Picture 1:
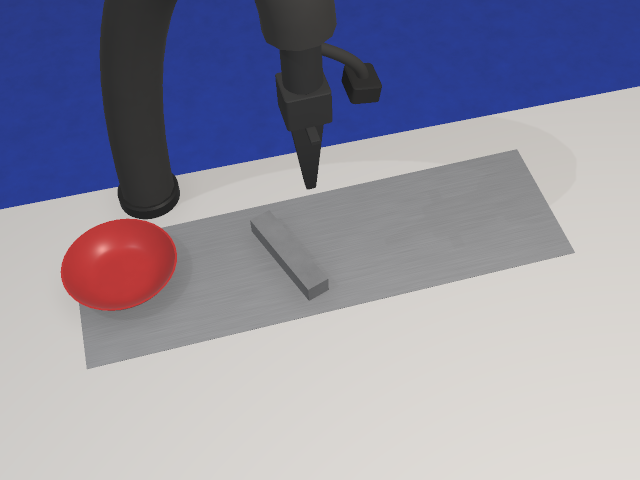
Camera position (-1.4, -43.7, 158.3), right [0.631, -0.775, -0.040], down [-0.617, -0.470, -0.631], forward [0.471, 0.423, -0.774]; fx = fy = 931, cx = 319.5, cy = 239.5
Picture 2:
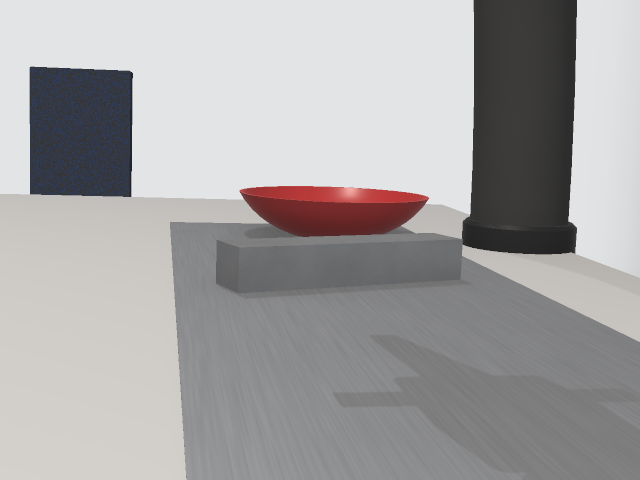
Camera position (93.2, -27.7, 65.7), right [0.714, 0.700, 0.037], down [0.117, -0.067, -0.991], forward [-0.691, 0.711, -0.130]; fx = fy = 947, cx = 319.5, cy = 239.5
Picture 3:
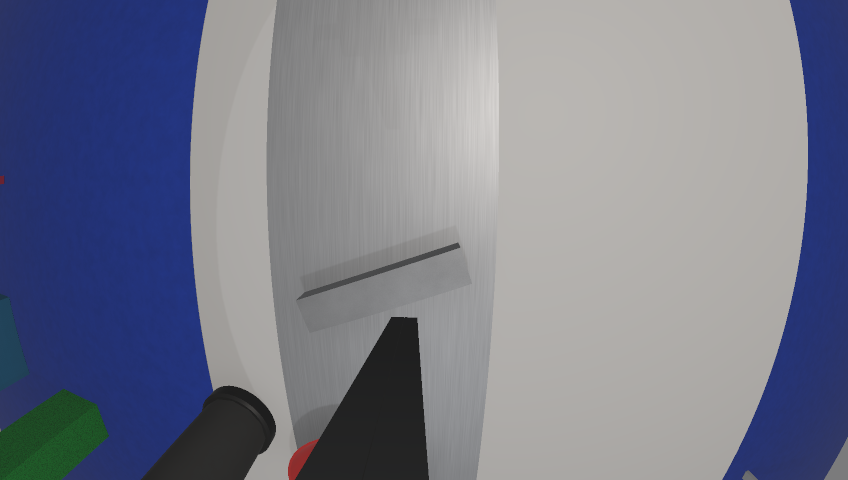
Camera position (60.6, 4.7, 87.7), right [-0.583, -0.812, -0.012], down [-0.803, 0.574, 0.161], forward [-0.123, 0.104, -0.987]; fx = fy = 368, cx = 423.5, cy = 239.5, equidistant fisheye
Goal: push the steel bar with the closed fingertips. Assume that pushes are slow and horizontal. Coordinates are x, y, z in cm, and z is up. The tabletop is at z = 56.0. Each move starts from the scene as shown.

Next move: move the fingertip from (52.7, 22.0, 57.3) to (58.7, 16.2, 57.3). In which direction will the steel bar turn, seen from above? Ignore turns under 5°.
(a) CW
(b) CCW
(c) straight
a

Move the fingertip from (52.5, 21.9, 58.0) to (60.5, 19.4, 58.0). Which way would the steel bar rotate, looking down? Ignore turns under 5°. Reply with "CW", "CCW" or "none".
CW

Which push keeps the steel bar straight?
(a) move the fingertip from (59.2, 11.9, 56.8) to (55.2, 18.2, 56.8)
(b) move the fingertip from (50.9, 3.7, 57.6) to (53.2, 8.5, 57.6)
(b)

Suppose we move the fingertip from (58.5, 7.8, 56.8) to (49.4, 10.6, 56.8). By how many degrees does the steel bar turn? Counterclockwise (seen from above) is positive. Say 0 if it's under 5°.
-46

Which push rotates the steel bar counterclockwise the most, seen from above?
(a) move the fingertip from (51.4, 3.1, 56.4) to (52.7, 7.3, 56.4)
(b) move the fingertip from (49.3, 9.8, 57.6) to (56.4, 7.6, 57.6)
(b)

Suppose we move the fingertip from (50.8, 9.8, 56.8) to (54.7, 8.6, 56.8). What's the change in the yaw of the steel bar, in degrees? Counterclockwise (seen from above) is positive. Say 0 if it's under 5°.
21

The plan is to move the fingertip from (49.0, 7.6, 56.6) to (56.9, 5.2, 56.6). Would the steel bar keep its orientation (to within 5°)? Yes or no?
No

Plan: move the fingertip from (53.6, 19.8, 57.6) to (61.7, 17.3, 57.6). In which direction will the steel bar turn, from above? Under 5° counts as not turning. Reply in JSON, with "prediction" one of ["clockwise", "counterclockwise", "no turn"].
{"prediction": "clockwise"}
